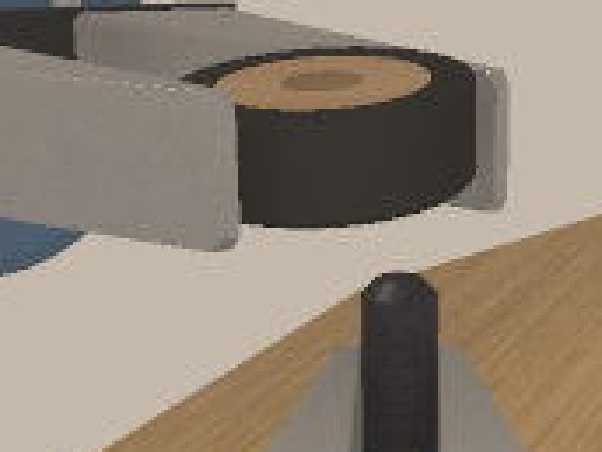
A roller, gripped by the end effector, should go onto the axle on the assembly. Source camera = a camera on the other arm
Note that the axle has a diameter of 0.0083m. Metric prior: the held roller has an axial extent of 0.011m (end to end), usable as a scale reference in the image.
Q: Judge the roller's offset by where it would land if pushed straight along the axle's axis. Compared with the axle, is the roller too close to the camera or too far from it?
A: Too far
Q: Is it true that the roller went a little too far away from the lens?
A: Yes
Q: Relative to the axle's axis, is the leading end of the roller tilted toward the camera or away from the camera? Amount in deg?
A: away, 8°
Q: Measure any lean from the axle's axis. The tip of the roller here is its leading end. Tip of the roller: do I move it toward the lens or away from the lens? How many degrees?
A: Toward the lens, 8°
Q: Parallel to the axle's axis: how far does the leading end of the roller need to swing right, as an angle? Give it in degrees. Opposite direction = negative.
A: -2
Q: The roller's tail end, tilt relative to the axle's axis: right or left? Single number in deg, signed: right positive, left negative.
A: -2
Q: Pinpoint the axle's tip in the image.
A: [399, 277]
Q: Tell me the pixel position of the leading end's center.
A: [329, 181]
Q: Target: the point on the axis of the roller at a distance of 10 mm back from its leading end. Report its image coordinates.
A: [322, 88]
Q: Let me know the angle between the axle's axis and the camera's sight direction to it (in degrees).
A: 77°
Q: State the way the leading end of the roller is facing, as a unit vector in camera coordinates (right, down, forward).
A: [0.05, 0.89, 0.46]
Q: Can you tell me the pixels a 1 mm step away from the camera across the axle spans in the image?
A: 2.2
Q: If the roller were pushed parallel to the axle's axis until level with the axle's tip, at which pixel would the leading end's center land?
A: [330, 264]
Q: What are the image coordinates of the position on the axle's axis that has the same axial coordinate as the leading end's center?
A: [398, 190]
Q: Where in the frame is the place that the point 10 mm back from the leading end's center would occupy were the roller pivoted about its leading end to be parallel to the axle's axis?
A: [327, 85]
